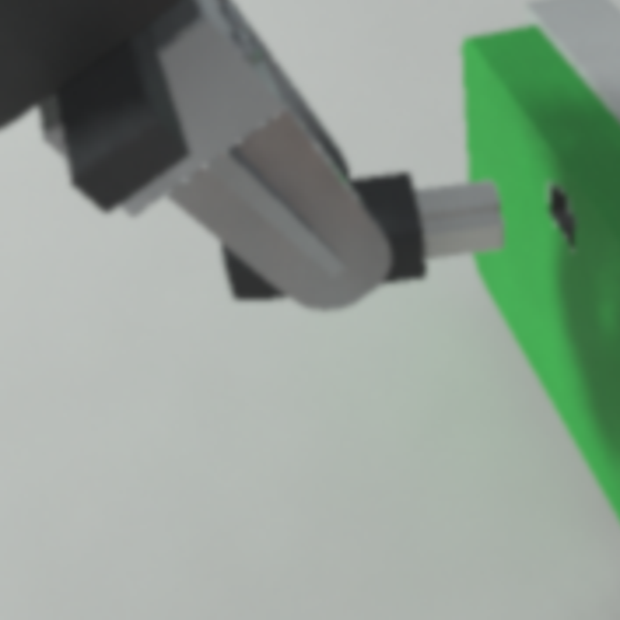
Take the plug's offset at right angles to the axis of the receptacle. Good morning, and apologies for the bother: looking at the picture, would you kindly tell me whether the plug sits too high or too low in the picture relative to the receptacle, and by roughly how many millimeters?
Too high, by 3 mm
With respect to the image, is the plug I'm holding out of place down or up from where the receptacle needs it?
up
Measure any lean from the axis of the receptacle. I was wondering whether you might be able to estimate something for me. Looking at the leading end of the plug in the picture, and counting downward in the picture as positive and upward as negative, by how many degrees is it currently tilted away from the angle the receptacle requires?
+6.0°
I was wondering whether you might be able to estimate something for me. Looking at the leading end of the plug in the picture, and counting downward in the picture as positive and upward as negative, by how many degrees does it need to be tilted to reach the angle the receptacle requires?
-6.0°
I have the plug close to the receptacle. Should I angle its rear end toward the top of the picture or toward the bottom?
Bottom
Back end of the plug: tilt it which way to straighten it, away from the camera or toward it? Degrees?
Toward the camera, 7.2°
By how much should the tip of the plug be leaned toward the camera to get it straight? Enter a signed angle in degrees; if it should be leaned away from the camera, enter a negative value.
-7.2°
